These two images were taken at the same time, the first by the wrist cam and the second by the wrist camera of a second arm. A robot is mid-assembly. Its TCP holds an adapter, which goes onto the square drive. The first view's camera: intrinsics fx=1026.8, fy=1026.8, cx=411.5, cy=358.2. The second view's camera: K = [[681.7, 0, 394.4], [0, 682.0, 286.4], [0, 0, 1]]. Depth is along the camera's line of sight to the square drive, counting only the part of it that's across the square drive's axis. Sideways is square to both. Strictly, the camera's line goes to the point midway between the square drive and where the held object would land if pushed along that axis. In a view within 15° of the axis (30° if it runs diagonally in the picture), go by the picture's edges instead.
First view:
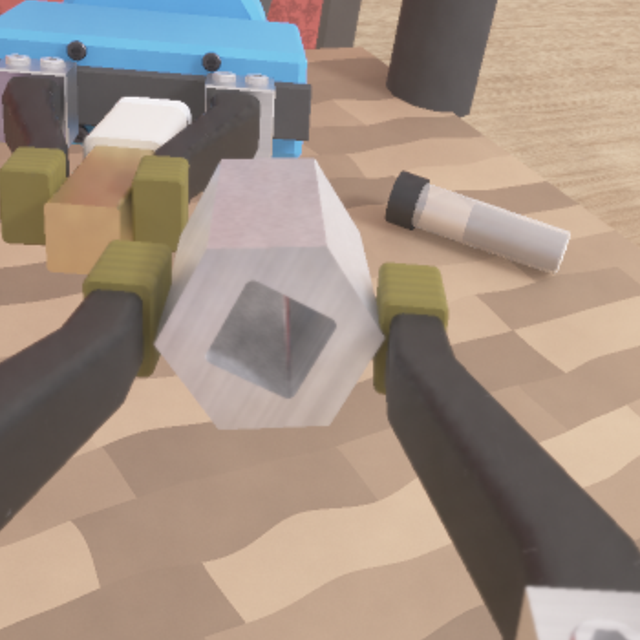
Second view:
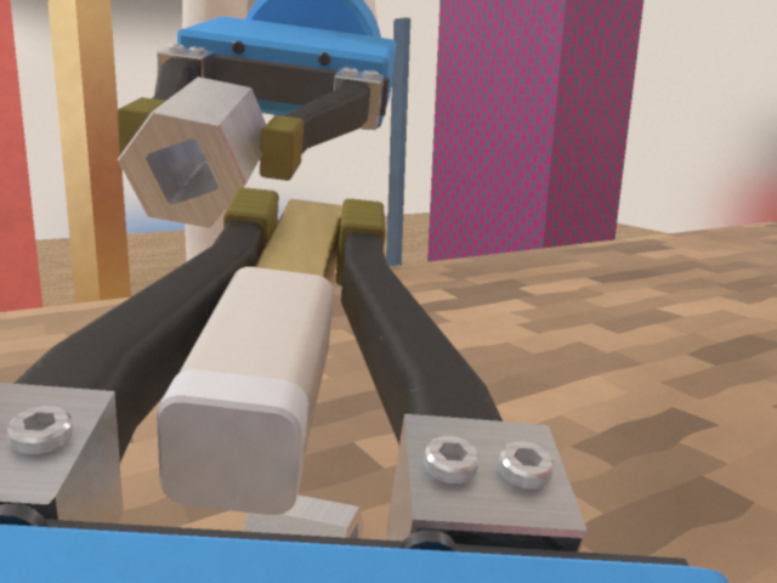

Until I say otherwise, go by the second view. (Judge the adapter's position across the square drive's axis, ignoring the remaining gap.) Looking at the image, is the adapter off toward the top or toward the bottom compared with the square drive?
It's off toward the top of the image.
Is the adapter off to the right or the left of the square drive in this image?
The left
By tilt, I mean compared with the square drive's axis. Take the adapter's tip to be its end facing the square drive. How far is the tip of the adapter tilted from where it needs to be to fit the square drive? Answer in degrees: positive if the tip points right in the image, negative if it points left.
+3°
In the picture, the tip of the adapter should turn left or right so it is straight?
left
